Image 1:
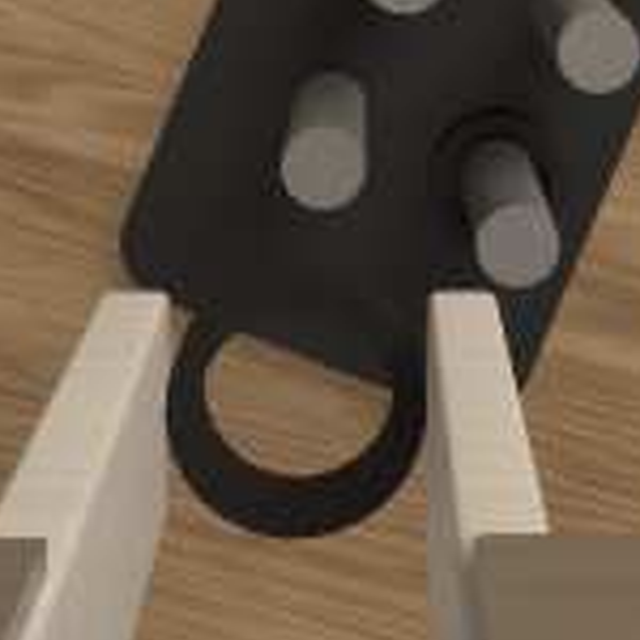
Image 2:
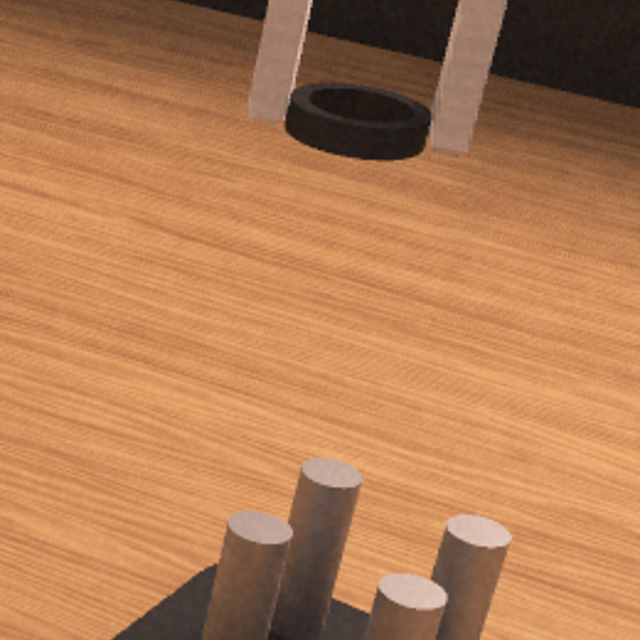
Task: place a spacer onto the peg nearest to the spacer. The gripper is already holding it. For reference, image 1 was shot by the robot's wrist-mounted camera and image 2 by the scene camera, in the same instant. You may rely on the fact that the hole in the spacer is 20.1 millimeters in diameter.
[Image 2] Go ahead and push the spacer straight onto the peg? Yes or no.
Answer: Yes. It's lined up and straight, so push it straight on.
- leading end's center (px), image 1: [299, 383]
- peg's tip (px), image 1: [323, 167]
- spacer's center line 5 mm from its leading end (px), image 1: [297, 403]
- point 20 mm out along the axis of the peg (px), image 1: [319, 204]
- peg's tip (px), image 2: [260, 527]
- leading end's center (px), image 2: [353, 136]
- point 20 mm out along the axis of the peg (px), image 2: [279, 446]
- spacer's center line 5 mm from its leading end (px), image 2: [359, 111]
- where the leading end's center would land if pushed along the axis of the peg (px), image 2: [261, 523]
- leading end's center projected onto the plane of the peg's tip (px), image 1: [323, 156]
